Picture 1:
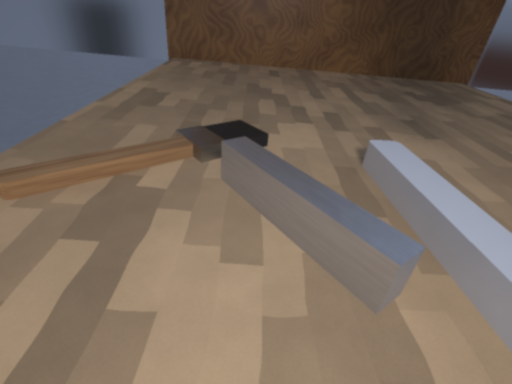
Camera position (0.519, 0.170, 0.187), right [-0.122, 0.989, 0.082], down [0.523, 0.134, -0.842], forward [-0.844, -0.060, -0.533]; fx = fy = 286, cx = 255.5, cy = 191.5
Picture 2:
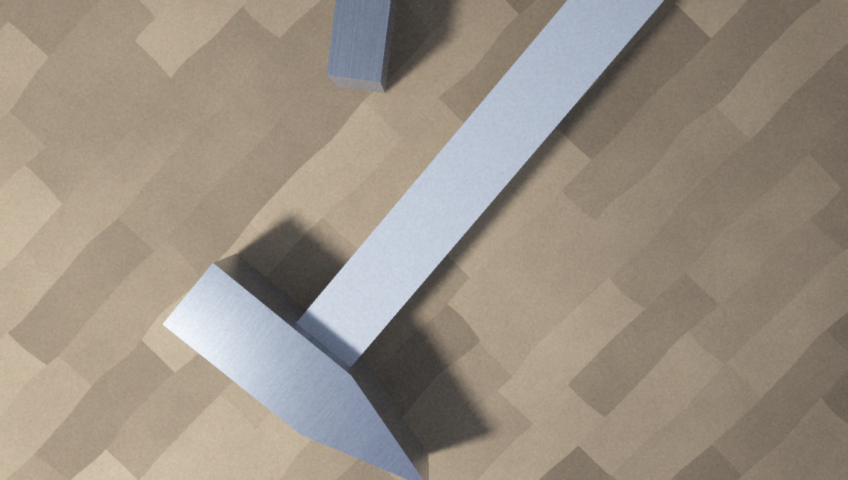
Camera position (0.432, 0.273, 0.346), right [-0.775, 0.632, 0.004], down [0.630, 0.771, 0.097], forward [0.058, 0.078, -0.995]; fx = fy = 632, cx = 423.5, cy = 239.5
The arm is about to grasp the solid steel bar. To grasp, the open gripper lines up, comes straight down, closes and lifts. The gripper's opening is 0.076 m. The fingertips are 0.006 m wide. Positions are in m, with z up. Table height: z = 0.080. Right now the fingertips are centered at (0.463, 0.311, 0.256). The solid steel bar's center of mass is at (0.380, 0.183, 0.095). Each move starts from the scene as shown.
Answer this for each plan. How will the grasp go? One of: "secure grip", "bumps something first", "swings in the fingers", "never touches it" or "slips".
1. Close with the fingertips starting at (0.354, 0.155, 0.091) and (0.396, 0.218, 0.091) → bumps something first
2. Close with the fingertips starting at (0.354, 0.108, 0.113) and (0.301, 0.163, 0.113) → never touches it
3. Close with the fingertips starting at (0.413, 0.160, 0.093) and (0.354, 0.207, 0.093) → secure grip
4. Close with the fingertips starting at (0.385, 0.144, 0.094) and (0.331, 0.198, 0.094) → secure grip
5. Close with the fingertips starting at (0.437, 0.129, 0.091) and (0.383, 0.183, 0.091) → bumps something first
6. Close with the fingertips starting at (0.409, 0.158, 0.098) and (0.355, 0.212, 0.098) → secure grip
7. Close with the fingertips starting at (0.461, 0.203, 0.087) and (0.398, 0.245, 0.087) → swings in the fingers
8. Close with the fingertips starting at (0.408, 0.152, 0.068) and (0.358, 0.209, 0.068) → bumps something first
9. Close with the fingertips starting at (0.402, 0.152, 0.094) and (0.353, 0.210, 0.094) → secure grip
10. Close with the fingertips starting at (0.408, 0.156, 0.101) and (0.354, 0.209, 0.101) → secure grip
